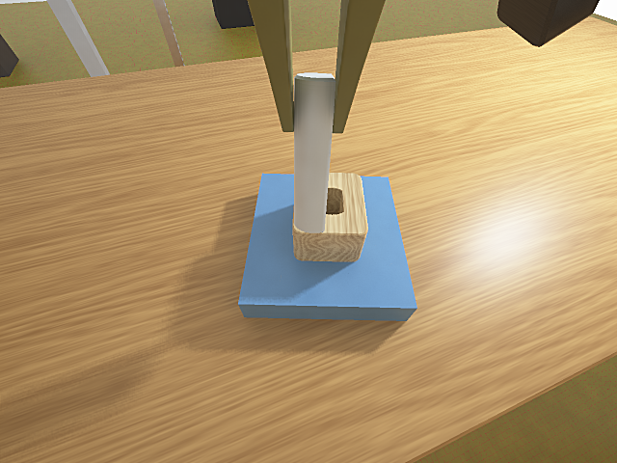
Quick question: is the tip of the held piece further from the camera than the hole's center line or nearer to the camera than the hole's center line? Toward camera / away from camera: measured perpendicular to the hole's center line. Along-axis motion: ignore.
Nearer
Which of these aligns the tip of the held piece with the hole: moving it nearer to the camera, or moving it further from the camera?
Further
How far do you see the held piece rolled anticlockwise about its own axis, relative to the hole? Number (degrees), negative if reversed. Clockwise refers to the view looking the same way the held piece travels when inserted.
0
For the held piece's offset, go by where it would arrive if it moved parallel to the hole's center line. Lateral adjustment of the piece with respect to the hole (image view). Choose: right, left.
Right
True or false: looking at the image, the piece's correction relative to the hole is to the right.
True
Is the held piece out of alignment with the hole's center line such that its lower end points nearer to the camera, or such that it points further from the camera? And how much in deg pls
18° nearer
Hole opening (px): [331, 200]
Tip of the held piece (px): [313, 223]
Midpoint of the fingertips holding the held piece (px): [312, 129]
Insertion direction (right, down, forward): [-0.03, 0.60, 0.80]
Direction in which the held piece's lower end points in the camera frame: [-0.04, 0.82, 0.57]
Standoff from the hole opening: 14.7 mm
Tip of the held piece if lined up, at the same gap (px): [333, 186]
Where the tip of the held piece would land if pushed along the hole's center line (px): [312, 237]
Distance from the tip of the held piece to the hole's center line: 37.4 mm
